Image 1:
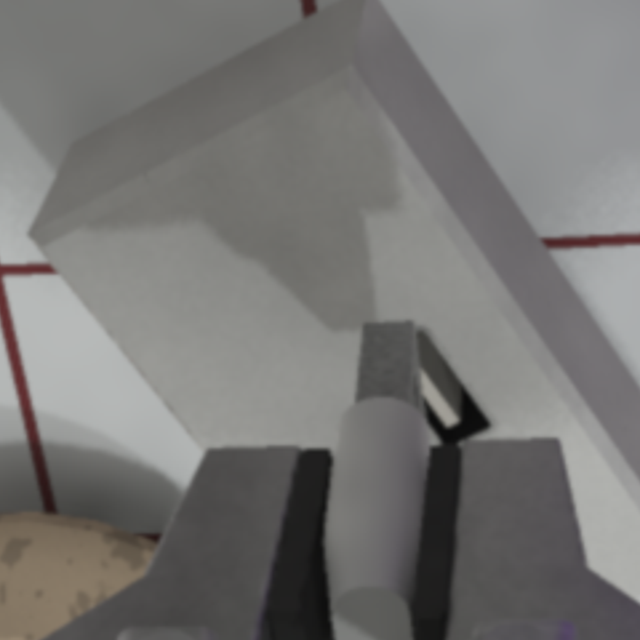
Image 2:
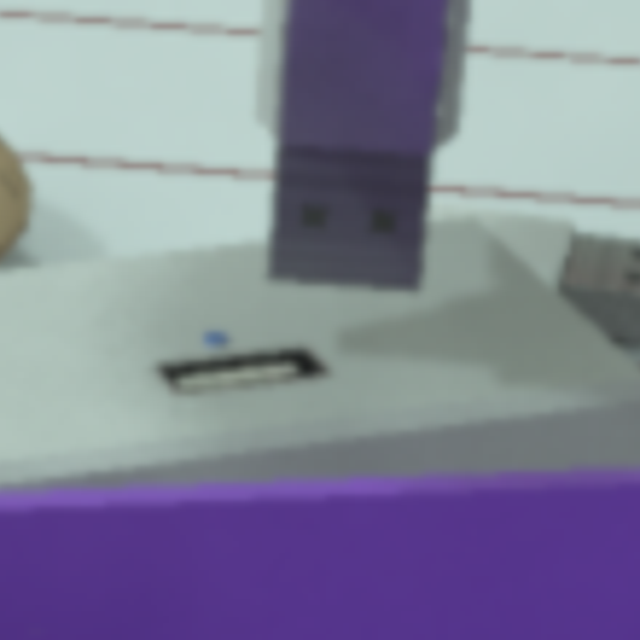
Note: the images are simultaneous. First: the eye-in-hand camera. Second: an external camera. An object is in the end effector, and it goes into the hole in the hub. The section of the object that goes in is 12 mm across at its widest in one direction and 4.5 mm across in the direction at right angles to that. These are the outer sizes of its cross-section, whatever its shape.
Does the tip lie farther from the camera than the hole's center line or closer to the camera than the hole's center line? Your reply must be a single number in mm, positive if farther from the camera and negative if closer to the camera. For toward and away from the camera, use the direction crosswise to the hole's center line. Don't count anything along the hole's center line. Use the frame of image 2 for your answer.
2.3
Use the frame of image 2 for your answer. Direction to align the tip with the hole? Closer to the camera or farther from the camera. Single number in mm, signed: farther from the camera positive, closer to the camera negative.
-2.3
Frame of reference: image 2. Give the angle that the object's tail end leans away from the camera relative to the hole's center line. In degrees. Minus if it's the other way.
-2
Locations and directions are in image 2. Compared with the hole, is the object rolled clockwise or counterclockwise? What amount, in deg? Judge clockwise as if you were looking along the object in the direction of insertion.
Clockwise, 26 degrees
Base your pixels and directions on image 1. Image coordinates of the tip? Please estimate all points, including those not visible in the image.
[395, 377]
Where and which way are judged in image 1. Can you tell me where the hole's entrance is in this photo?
[434, 389]
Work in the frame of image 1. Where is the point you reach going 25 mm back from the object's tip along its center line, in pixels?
[379, 590]
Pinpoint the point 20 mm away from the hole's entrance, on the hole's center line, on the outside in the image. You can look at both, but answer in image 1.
[421, 544]
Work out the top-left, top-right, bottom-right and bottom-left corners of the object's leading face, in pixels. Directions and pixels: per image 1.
[362, 321], [414, 318], [427, 430], [376, 433]
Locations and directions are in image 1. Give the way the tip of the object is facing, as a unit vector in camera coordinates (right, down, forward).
[0.01, -0.42, 0.91]
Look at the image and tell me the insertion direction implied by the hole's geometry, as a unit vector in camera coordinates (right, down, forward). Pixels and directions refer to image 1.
[0.04, -0.42, 0.91]
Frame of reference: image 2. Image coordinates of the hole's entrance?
[242, 370]
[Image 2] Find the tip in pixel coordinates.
[344, 275]
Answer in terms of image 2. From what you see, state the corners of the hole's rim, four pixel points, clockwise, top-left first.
[153, 365], [304, 347], [331, 375], [179, 394]
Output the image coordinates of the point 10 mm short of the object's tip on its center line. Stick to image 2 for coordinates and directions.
[354, 153]
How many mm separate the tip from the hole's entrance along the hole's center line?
7.4 mm
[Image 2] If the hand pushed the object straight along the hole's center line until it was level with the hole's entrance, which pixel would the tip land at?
[337, 364]
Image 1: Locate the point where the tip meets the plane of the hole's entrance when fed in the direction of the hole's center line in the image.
[401, 325]
